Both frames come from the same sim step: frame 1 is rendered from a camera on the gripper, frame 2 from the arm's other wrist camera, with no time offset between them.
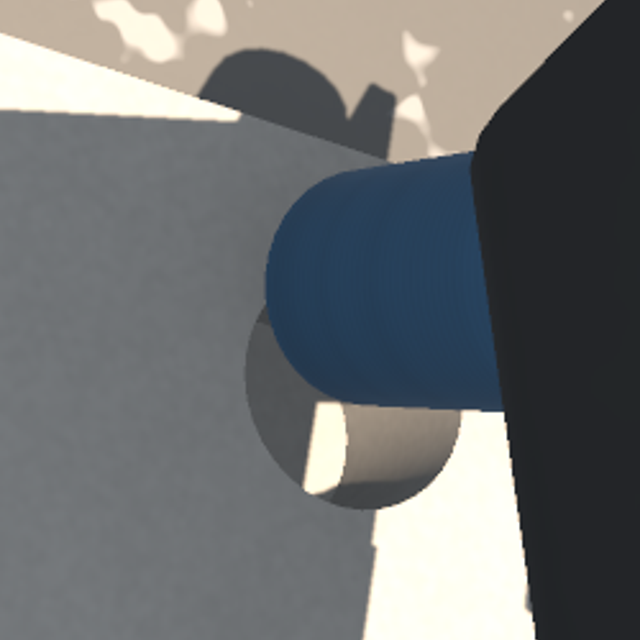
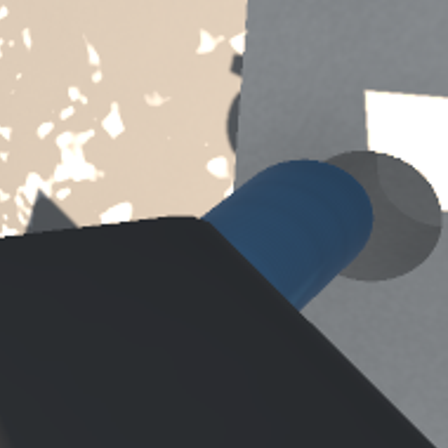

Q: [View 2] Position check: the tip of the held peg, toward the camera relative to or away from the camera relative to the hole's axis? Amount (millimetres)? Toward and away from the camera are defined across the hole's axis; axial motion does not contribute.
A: Away, 4.0 mm
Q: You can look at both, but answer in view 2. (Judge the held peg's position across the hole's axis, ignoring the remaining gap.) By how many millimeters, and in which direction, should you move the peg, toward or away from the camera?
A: 4.0 mm toward the camera
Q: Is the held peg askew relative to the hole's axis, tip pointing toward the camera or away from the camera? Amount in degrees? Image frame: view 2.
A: Away, 11 degrees
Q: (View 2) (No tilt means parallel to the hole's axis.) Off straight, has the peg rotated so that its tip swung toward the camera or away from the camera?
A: Away from the camera
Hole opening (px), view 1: [356, 385]
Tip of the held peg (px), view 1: [370, 287]
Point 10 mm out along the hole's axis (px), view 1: [458, 344]
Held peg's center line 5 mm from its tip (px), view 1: [420, 284]
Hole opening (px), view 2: [362, 218]
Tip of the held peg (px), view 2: [298, 221]
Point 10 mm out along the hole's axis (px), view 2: [289, 262]
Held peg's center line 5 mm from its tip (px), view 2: [274, 241]
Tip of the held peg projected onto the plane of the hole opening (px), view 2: [308, 215]
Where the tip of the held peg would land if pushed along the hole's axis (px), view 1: [356, 293]
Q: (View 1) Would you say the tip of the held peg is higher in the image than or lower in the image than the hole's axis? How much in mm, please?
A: Higher, 4.4 mm
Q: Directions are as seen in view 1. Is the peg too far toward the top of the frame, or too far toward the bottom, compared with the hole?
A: Too far toward the top
